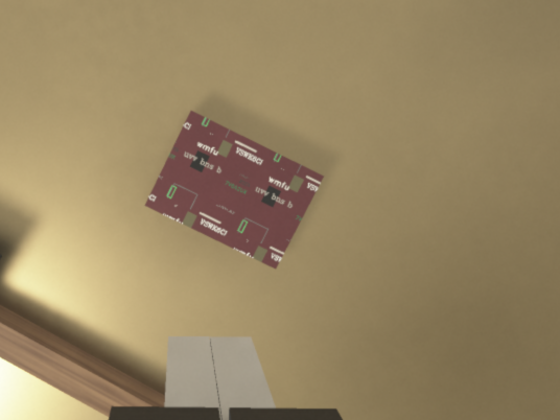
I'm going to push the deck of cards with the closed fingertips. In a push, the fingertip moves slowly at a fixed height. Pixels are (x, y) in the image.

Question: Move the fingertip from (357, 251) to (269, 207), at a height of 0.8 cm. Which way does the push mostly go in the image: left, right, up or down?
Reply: left

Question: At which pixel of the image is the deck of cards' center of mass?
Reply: (232, 189)

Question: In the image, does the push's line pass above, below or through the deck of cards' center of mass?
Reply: Through it

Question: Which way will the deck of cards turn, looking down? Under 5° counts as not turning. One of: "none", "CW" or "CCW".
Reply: none
